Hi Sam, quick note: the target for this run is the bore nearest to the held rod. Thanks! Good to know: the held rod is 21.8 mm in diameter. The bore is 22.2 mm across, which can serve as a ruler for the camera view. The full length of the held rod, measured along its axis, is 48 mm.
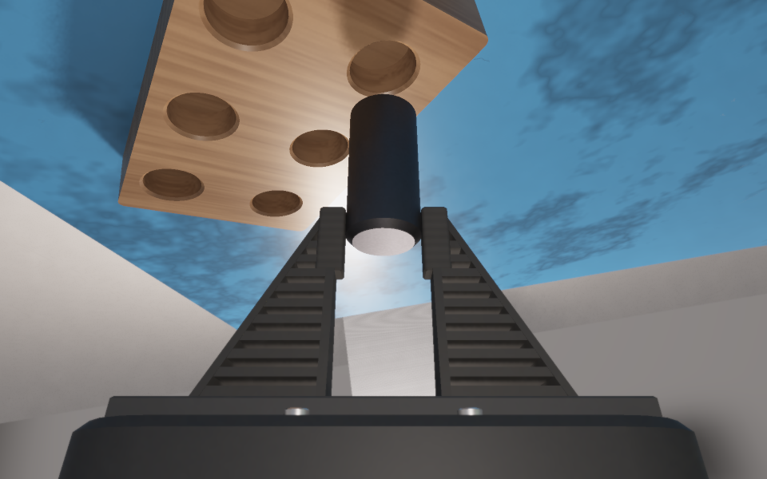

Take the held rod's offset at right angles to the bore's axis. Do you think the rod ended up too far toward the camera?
No

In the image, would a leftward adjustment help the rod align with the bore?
No

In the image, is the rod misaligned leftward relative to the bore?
Yes

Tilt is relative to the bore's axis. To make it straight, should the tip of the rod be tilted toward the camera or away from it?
The tip should be tilted 3° toward the camera.

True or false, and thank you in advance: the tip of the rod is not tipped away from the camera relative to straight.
False

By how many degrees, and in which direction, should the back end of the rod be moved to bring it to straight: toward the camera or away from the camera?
3°, away from the camera

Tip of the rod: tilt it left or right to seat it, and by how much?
Left by 8°

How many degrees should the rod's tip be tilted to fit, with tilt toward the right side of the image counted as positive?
-8°
